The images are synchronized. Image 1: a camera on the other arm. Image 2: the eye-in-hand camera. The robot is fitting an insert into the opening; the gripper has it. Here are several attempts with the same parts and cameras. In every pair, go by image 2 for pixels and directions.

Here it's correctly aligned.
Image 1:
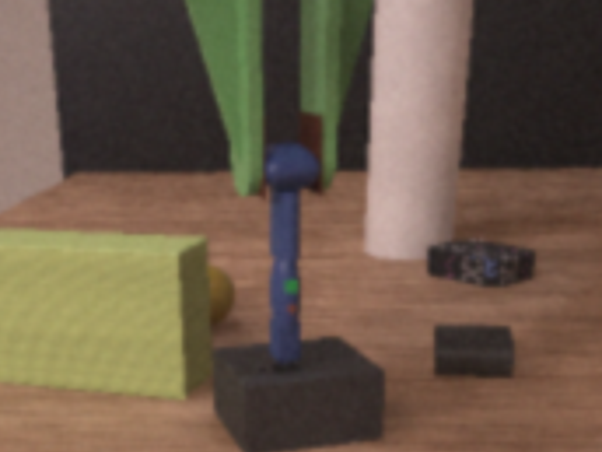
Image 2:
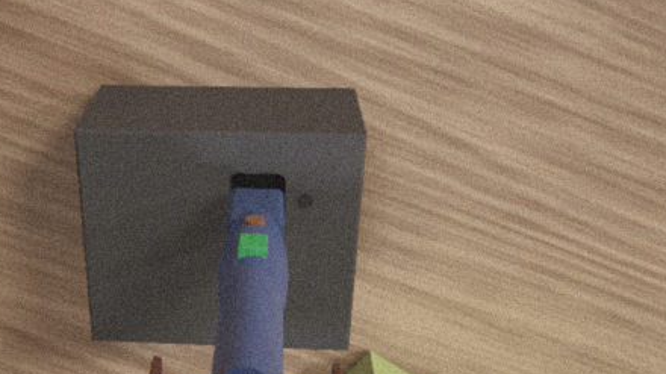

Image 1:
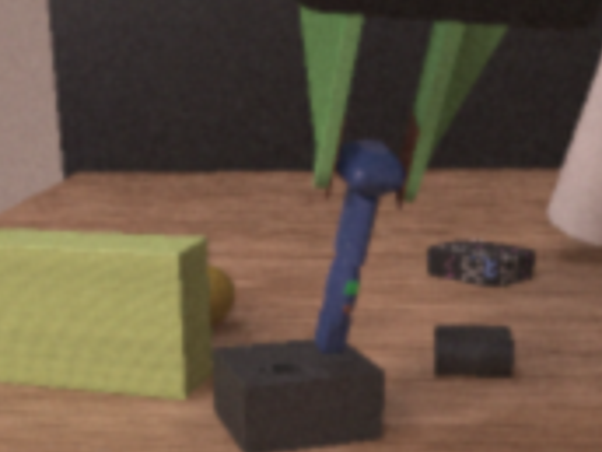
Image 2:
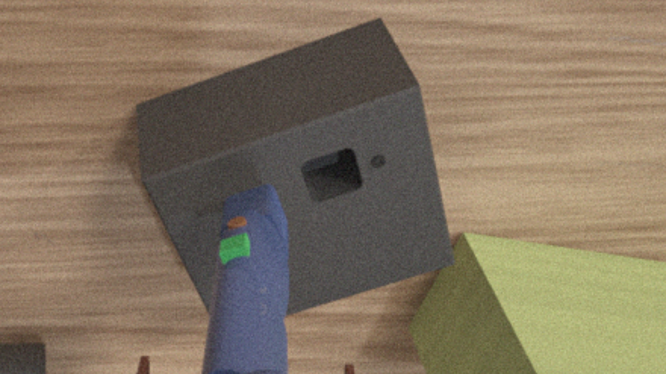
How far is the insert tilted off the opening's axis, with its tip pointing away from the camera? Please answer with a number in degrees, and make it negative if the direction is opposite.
15
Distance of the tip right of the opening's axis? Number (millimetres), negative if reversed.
-11.4
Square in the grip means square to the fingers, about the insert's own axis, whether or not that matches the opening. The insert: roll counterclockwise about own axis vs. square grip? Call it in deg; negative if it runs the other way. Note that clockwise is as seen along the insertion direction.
21
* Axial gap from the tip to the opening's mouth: 5.6 mm

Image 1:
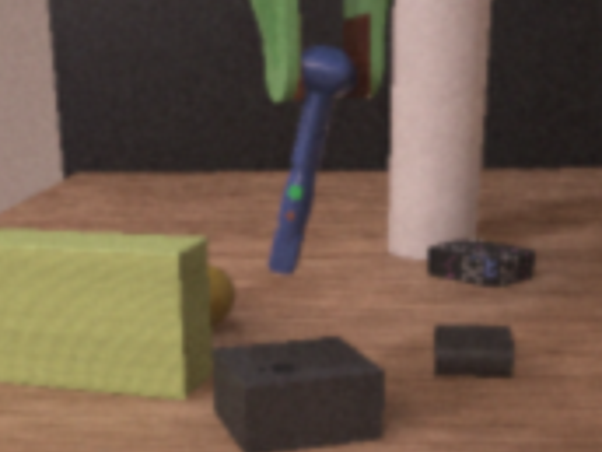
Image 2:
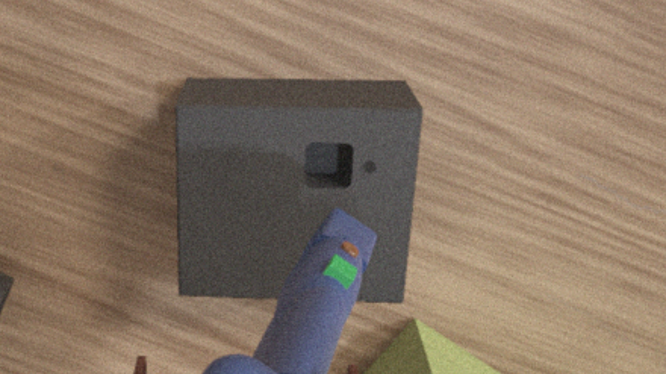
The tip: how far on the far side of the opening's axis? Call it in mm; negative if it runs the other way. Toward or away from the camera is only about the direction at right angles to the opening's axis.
1.2
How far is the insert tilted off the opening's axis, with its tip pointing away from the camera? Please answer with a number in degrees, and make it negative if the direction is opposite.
3
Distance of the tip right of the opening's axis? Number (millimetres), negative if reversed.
0.4
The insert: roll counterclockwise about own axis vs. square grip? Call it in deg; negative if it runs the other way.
-30
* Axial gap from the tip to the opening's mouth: 26.9 mm
